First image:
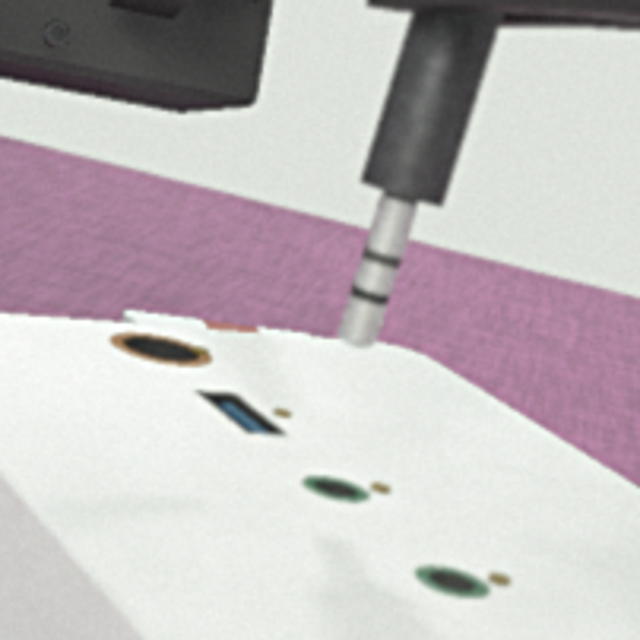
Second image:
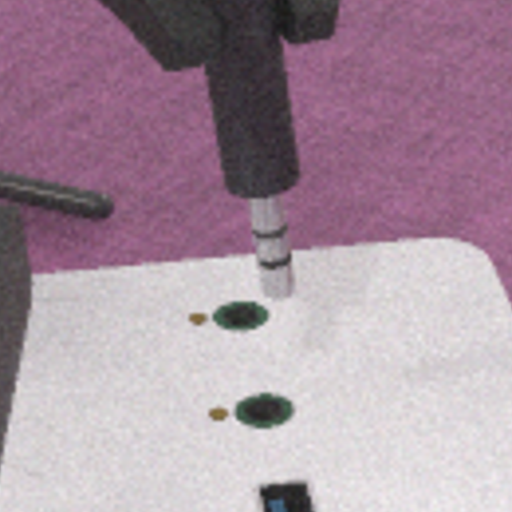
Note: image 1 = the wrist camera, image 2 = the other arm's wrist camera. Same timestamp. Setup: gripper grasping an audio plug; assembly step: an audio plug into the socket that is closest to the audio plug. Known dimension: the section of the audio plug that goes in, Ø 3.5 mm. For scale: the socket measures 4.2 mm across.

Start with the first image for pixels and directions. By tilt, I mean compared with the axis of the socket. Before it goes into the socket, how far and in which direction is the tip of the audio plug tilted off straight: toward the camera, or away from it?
5° toward the camera
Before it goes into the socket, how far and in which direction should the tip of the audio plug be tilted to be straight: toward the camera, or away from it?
5° away from the camera
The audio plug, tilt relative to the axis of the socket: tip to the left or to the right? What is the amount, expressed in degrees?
4 degrees left
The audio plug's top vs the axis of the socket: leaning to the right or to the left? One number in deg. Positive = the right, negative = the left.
4
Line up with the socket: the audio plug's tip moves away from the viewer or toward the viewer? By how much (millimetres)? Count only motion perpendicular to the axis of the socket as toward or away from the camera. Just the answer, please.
1.7 mm away
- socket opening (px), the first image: (335, 489)
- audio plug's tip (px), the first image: (354, 344)
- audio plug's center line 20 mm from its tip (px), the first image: (421, 129)
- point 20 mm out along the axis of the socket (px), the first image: (386, 280)
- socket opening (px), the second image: (264, 410)
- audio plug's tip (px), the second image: (279, 293)
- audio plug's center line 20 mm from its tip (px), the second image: (254, 125)
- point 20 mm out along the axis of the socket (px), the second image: (258, 247)
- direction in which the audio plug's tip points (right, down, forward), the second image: [0.09, 0.82, 0.57]
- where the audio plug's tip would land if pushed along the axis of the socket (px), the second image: (283, 405)
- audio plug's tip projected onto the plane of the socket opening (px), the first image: (319, 491)
